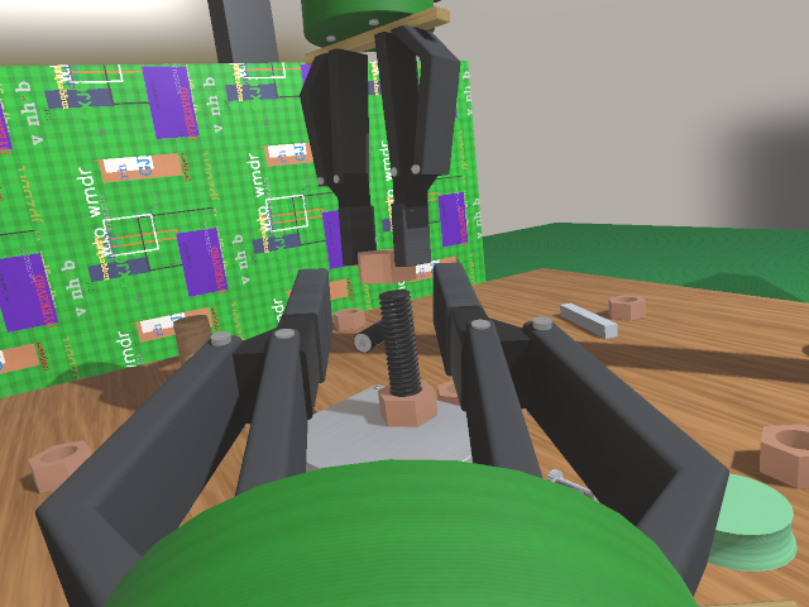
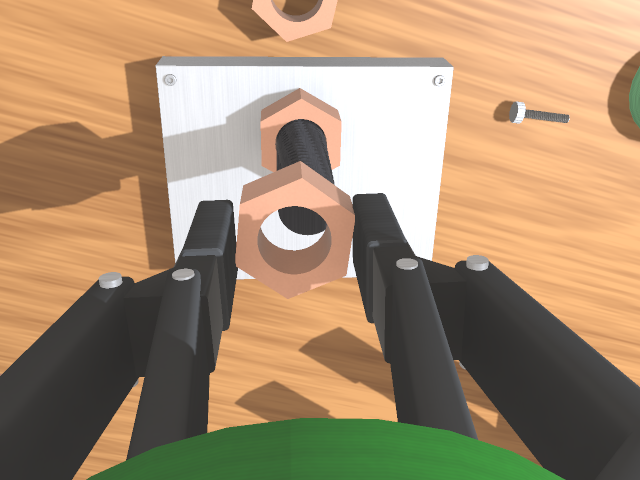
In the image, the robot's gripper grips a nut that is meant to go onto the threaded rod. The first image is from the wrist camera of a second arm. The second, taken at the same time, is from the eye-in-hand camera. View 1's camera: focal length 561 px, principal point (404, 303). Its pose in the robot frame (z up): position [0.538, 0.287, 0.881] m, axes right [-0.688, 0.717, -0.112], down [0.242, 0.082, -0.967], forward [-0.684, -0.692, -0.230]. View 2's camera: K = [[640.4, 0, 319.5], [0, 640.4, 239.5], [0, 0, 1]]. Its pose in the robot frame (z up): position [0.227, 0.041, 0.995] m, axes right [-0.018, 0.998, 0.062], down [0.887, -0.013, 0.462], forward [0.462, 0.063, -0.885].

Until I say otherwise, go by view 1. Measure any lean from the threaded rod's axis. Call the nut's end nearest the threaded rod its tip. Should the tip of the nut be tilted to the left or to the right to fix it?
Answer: The tip should be tilted to the right.

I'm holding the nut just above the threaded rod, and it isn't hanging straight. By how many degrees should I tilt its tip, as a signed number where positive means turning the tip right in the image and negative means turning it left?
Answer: 3°

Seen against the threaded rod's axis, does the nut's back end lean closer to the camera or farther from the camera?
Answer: farther

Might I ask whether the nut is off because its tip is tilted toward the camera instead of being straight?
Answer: Yes

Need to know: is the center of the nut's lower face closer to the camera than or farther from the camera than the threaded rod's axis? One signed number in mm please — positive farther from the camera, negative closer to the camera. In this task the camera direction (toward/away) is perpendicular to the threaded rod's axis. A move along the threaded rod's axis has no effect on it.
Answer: 3.7

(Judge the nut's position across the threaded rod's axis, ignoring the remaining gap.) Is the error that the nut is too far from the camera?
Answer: Yes

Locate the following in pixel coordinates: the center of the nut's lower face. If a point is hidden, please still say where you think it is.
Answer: (387, 279)

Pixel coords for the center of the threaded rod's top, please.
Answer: (394, 293)

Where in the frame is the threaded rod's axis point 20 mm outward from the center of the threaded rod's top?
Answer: (390, 260)

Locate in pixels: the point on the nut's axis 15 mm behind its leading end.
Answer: (385, 254)

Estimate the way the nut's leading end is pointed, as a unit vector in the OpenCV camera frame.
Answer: [0.06, 0.98, 0.17]

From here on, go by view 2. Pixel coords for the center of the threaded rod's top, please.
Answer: (308, 209)

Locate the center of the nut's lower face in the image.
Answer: (293, 219)

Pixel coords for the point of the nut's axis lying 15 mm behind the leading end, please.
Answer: (294, 238)

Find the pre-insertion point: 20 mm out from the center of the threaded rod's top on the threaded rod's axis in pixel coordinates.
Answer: (311, 238)

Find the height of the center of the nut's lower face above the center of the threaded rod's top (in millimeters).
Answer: 7.8 mm

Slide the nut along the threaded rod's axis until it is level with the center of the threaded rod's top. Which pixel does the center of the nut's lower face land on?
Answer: (293, 208)

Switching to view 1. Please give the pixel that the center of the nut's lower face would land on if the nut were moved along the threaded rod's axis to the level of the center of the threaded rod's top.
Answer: (389, 292)
